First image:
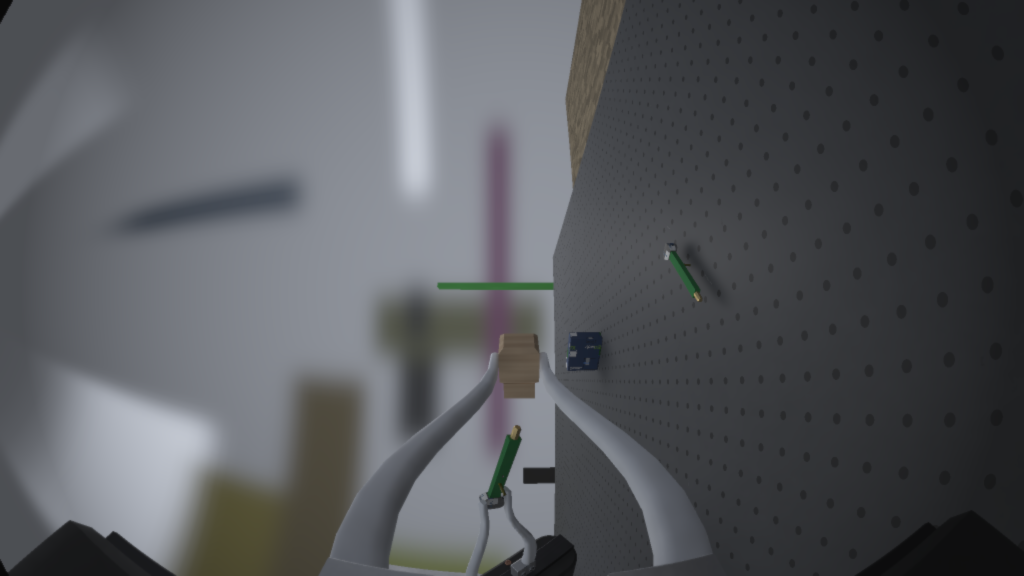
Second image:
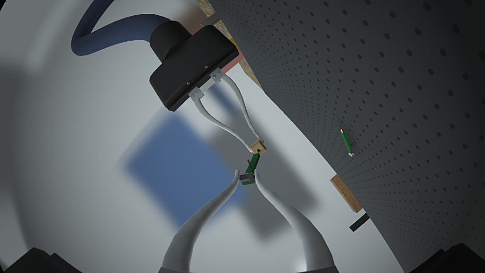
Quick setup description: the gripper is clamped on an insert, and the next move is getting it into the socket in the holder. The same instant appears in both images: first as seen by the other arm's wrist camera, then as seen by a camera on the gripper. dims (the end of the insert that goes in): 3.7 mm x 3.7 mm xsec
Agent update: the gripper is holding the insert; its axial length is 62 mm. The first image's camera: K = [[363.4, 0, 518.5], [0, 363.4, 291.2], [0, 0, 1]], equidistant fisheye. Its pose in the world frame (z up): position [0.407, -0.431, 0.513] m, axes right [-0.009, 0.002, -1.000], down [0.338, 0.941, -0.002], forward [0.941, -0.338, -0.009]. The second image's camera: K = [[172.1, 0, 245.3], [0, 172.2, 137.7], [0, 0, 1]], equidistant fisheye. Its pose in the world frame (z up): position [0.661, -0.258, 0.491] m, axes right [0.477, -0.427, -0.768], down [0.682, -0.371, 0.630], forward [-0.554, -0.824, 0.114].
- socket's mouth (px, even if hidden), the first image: [519, 389]
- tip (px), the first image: [517, 427]
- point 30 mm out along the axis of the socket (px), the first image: [519, 439]
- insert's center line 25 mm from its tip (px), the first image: [505, 463]
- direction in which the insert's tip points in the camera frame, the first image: [0.25, -0.91, -0.32]
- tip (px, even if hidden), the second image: [257, 152]
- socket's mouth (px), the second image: [258, 150]
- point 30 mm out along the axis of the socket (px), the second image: [260, 156]
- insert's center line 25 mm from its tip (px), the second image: [254, 162]
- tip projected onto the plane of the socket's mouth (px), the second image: [256, 149]
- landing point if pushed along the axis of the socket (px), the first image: [517, 393]
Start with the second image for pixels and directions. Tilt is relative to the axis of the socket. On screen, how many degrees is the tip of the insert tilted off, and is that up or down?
8.5°, up
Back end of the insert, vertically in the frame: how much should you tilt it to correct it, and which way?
8.5°, up
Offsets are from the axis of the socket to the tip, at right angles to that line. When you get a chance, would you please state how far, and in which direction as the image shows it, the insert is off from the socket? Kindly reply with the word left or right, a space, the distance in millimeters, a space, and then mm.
left 2.5 mm
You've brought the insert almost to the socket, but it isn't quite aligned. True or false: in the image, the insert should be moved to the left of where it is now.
False
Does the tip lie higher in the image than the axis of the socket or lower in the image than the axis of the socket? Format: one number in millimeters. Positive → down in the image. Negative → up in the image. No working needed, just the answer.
-1.6
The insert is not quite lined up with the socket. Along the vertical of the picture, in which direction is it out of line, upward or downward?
Upward
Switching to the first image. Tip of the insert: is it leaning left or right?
Right.
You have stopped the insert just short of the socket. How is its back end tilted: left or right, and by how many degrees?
Left, 15.0°
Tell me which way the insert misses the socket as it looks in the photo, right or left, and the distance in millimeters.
Left, 0.9 millimeters
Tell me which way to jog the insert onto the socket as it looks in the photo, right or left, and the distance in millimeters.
Right, 0.9 millimeters
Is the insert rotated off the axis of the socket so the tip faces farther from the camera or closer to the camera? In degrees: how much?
1.3 degrees farther
